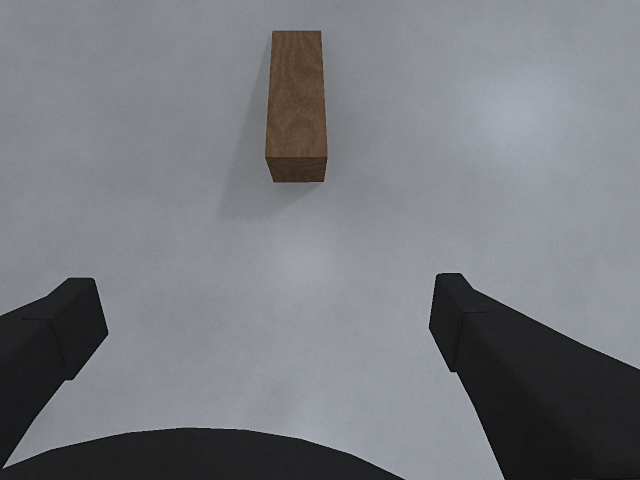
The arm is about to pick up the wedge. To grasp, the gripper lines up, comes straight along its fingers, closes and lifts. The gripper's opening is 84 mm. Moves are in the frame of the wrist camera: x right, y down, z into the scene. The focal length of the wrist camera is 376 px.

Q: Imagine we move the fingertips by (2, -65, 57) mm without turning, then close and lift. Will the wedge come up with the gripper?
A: Yes
